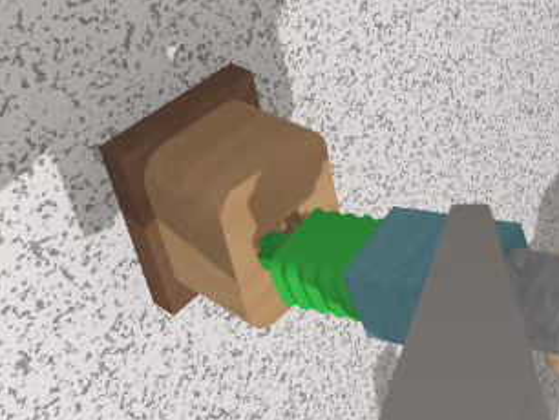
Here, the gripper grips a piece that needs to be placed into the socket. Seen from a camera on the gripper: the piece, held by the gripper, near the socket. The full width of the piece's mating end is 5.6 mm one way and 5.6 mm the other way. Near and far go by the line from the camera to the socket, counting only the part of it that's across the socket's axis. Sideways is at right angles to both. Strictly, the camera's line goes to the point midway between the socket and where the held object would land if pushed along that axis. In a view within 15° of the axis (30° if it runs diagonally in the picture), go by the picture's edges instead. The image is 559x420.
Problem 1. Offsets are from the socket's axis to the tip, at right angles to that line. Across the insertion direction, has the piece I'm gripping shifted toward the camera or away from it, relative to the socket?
It has shifted toward the camera.
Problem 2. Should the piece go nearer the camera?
No
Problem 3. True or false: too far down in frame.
True
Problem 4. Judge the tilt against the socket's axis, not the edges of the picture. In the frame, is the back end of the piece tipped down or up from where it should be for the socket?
up
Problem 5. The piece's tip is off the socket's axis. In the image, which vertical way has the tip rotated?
Down
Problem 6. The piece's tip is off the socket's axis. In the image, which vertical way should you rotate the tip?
Up
